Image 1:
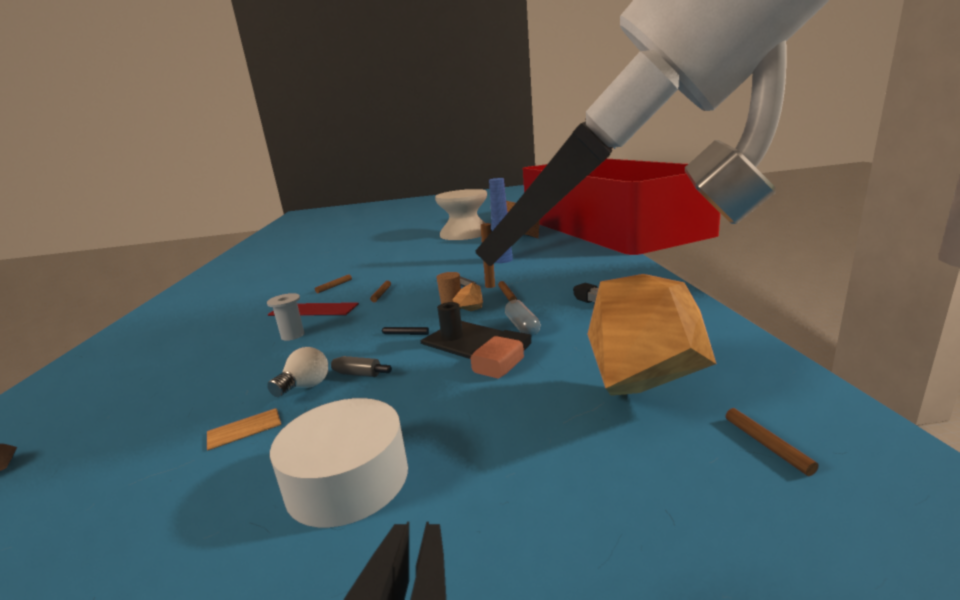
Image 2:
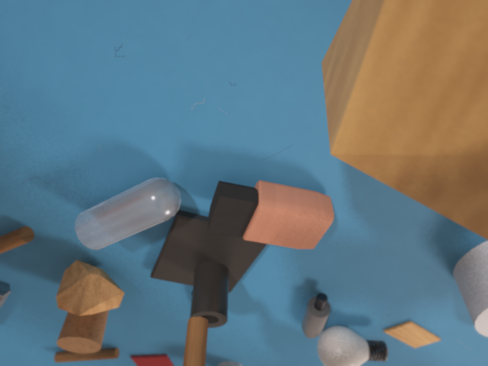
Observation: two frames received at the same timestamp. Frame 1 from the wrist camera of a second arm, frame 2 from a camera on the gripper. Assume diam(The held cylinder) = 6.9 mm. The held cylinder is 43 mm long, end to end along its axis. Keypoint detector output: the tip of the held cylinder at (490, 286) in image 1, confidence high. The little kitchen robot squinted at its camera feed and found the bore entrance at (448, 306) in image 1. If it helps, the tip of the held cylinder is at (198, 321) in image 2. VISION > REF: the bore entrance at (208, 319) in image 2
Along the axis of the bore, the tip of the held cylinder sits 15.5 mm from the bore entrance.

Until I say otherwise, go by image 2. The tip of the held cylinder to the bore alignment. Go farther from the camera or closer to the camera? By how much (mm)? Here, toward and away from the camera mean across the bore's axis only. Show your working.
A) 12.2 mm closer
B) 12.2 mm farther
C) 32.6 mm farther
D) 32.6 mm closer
Image 2: tip at (198, 321), bore at (208, 319)
Image 1: tip at (490, 286), bore at (448, 306)
Let g be the gap along the axis, d the offset away from image 2's camera, and s the offset to the right in image 2
s ≈ -3.9 mm
In image 2 it looks 0.6 mm out along the axis: 0.91 g + 0.41 d + 0.01 s = 0.6
In image 1 it looks 30.3 mm across the axis (right is positive): -0.87 d - 0.5 s = 30.3
Solving: g = 15.4 mm, d = -32.6 mm
Answer: C
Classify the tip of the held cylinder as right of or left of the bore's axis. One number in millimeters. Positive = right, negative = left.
-3.9
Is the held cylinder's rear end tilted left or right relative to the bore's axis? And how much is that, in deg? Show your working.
Tip at (198, 321)
10 mm back along its center line: (195, 351)
If it were straight, that would be at (195, 351)
The difference has a component of 0.2 px left
At about 3.12 px/mm, that's 0.2 / 3.12 = 0.1 mm
Its rear end leans asin(0.1 / 10) = 1° that way, so its tip points right
Answer: left, 1°
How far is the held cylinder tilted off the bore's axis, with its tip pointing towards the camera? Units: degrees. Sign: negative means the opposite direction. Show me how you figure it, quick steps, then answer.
If it were straight, the held cylinder would be seen about 66° from end-on
It's seen about 65° from end-on
Its rear end leans 66 - 65 = 1° closer to the camera, so its tip points farther from the camera
Answer: -1
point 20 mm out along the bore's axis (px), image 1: (444, 279)
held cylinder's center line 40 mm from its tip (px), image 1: (486, 229)
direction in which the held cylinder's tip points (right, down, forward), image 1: [0.08, 0.93, 0.36]
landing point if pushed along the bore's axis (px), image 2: (201, 280)
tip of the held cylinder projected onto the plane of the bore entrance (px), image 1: (492, 307)
